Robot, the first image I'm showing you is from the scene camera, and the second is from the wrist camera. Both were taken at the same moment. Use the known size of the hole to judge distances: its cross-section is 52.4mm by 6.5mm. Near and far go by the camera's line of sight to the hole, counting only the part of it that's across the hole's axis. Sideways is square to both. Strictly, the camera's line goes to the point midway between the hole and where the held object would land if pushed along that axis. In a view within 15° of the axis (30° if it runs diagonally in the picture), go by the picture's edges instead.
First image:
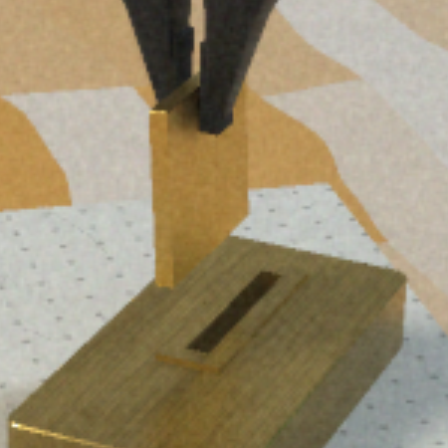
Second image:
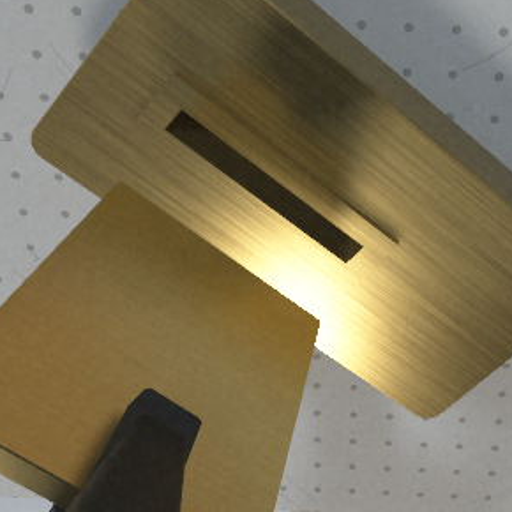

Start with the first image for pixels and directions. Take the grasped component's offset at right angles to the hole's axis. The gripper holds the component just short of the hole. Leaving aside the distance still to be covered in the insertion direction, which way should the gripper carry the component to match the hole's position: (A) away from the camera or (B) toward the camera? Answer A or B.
B

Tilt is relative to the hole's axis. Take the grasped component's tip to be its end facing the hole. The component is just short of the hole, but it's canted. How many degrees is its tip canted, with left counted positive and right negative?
-3°

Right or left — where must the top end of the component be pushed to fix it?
It must be pushed to the right.

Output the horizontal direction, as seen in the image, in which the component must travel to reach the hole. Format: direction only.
right
